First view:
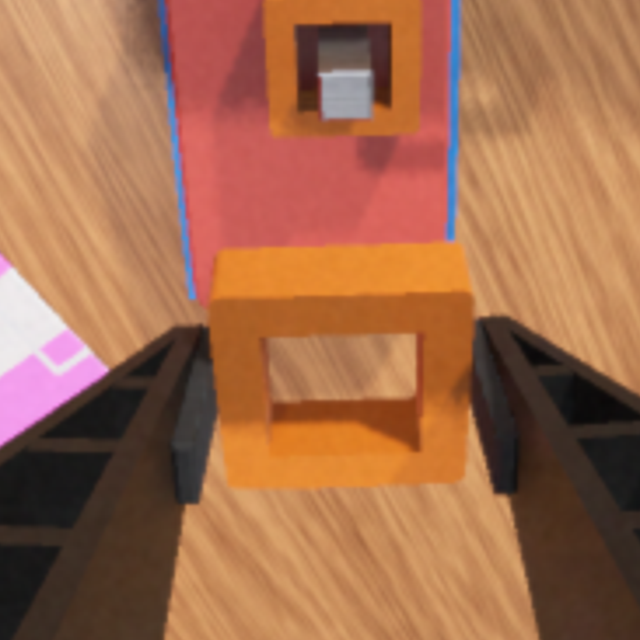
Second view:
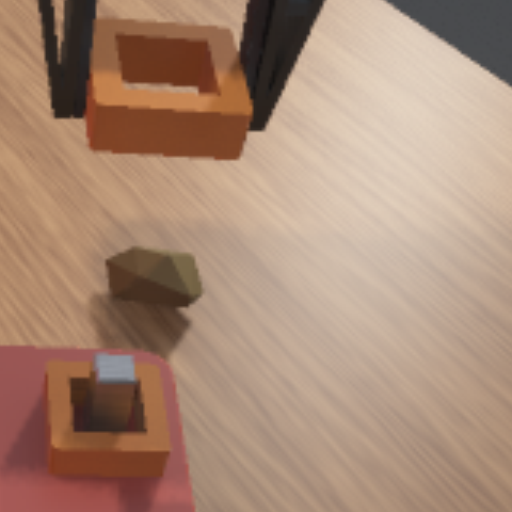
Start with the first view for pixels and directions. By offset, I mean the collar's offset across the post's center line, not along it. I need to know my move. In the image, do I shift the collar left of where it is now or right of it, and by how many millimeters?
Right of it, 1.4 mm
